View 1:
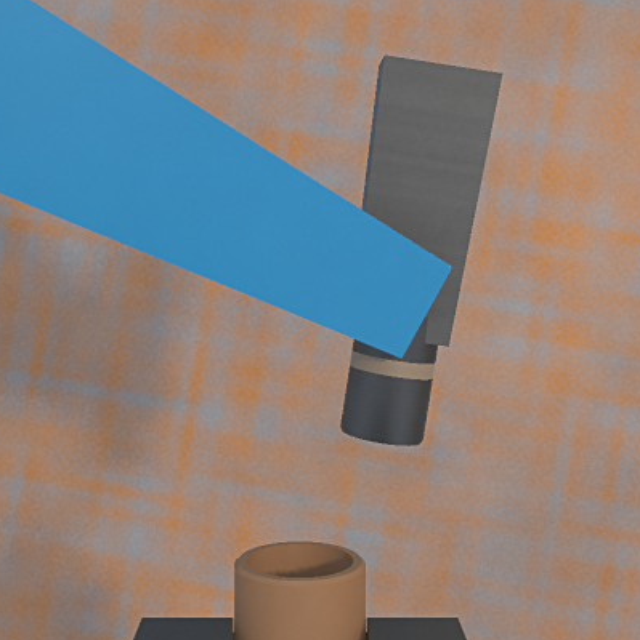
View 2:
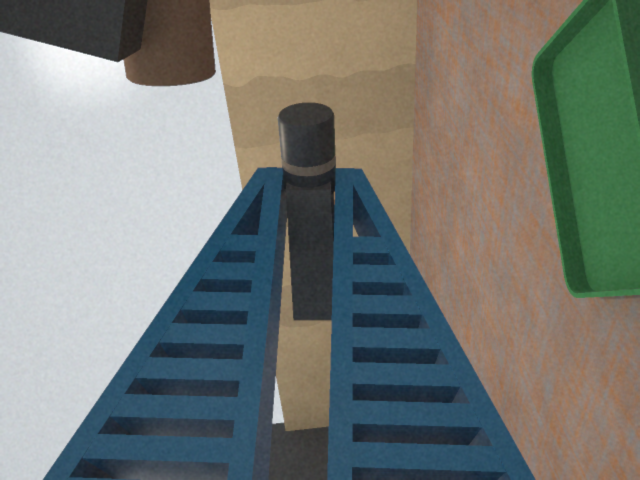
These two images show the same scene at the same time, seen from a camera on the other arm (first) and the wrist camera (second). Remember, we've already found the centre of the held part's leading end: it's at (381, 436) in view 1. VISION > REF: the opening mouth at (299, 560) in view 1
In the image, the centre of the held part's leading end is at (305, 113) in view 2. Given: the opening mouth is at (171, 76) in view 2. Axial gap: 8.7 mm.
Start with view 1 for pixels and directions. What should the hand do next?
Tilt the held part's back end 9 degrees left and 2 degrees closer to the camera, pivoting on its tip. Shift the held part 9.1 mm left and 20.7 mm closer to the camera. Then push it straight in.
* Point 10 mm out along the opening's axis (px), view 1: (299, 466)
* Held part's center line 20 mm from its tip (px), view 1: (406, 273)
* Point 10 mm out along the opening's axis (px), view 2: (179, 137)
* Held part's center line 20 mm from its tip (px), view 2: (311, 206)
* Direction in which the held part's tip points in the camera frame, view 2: [-0.05, -0.80, -0.60]
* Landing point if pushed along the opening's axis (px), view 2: (304, 63)
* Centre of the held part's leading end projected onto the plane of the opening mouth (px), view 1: (380, 507)

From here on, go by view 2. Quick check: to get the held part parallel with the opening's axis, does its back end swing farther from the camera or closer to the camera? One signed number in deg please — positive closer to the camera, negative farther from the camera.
+8

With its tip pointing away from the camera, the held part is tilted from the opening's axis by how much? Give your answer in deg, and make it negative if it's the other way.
-8
